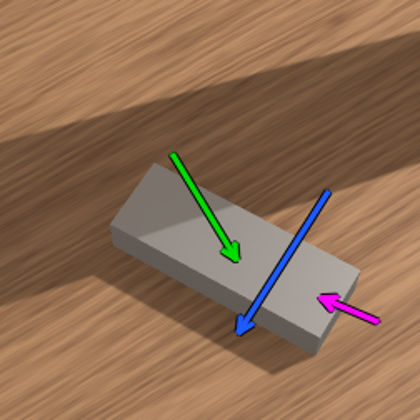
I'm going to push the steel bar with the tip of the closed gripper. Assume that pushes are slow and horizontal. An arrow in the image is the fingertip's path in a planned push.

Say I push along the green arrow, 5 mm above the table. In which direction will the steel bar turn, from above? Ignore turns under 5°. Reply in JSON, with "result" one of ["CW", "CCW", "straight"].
{"result": "CCW"}
